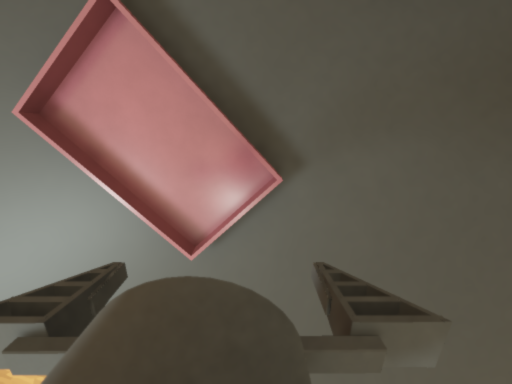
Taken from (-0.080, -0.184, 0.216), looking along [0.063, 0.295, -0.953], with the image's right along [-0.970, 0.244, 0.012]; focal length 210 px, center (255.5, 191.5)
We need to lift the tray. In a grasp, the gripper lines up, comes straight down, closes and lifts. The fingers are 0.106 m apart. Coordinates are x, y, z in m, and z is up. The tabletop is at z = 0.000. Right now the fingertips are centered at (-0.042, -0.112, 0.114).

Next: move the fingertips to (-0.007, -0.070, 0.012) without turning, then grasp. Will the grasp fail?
Yes

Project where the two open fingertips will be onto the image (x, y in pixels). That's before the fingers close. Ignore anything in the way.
(167, 246) and (262, 246)
